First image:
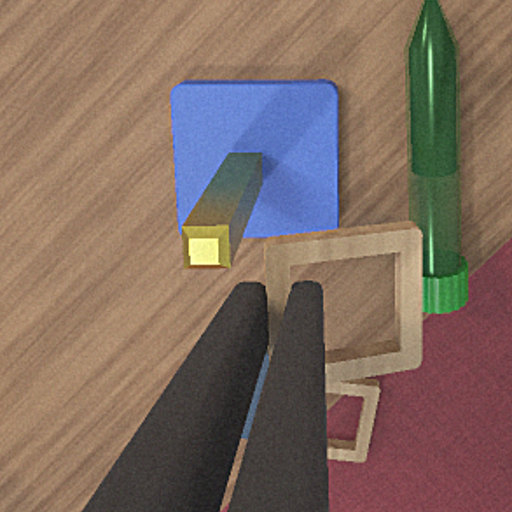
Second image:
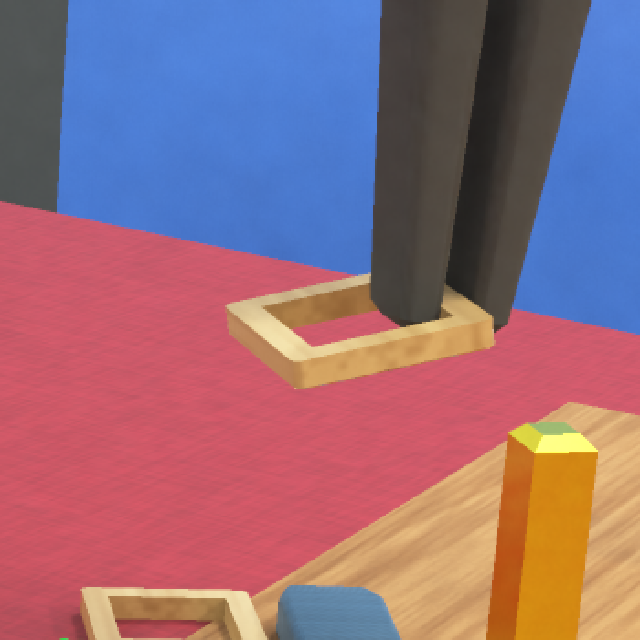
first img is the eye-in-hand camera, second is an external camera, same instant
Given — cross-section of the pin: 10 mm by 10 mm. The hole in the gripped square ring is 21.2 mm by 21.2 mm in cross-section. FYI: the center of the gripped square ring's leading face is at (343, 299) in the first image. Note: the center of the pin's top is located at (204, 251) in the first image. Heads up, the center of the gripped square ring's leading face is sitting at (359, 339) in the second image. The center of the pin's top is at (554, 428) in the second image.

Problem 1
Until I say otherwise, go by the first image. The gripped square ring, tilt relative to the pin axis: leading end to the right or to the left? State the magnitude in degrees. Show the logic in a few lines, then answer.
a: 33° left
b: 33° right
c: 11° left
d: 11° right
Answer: Leading end at (343, 299)
10 mm back along its center line: (353, 326)
If it were straight, that would be at (343, 327)
The difference has a component of 10.1 px to the right
At about 5.43 px/mm, that's 10.1 / 5.43 = 1.9 mm
Its back end leans asin(1.9 / 10) = 11° that way, so its leading end points to the left
Answer: c
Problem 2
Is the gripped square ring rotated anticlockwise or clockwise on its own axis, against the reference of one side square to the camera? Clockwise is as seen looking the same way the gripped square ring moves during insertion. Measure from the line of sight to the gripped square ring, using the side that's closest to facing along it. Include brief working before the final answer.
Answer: Across its leading end, its midline runs from (266, 309) to (415, 288)
Square to the camera, that would run from (271, 331) to (412, 268)
So it's rolled about 18° clockwise
Answer: clockwise
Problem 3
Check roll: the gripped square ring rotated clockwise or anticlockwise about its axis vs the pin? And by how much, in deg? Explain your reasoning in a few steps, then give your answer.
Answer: Across its leading end, its midline runs from (266, 309) to (415, 288)
Matched to the pin, that would run from (266, 308) to (415, 289)
So it's rolled about 1° anticlockwise
Answer: 1° anticlockwise
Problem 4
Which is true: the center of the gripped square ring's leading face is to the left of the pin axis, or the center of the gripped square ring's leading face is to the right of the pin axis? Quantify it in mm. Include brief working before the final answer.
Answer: Leading end at (343, 299), pin at (204, 251)
Gap along the axis ≈ 12.5 mm
Pushed straight on, it lands at (343, 269)
Its miss has a component of 139.6 px to the right
Scale that way ≈ 4.67 px/mm
Offset = 139.6 / 4.67 = 29.9 mm
Answer: 29.9 mm right
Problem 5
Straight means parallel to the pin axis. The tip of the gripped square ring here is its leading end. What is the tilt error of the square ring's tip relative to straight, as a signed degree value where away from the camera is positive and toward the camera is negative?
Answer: +3°
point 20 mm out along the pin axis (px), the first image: (179, 301)
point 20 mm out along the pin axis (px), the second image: (568, 294)
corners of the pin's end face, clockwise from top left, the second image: (527, 423), (564, 422), (581, 434), (543, 435)
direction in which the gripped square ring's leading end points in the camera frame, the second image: [0.12, 0.92, 0.37]
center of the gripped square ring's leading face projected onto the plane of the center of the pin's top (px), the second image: (351, 423)
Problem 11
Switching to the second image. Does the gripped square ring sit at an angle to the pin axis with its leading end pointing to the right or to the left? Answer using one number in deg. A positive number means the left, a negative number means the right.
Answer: -10
